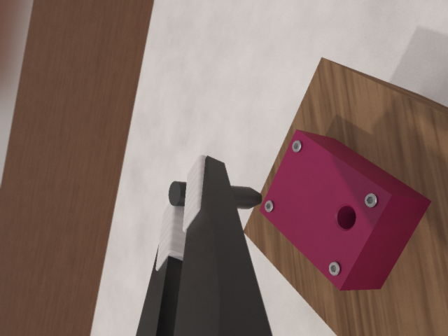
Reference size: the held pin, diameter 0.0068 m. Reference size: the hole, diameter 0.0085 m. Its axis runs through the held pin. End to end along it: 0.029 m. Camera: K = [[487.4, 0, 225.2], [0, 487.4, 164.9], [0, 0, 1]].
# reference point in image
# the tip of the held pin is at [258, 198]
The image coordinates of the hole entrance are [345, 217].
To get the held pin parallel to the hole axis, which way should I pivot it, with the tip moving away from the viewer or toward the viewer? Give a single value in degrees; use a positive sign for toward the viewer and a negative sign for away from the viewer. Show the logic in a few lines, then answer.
Tip at [258, 198]
20 mm back along its center line: [203, 195]
If it were straight, that would be at [205, 192]
The difference has a component of 1.7 px away from the viewer
At about 1.98 px/mm, that's 1.7 / 1.98 = 0.9 mm
Its rear end leans asin(0.9 / 20) = 3° that way, so its tip points toward the viewer
So: -3
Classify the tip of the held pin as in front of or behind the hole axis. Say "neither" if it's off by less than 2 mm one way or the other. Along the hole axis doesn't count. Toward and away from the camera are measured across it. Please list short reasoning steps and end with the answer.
Tip at [258, 198], hole at [345, 217]
Gap along the axis ≈ 43.1 mm
Pushed straight in, it lands at [349, 209]
Its miss has a component of 3.4 px toward the viewer
Scale that way ≈ 2.22 px/mm
Offset = 3.4 / 2.22 = 1.5 mm
So: neither
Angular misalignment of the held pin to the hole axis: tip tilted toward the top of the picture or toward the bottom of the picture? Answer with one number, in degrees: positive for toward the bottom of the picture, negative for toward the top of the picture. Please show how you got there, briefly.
Tip at [258, 198]
20 mm back along its center line: [203, 195]
If it were straight, that would be at [205, 192]
The difference has a component of 2.9 px toward the bottom of the picture
At about 3.53 px/mm, that's 2.9 / 3.53 = 0.8 mm
Its rear end leans asin(0.8 / 20) = 2° that way, so its tip points toward the top of the picture
So: -2
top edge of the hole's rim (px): [346, 205]
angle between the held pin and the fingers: 67°
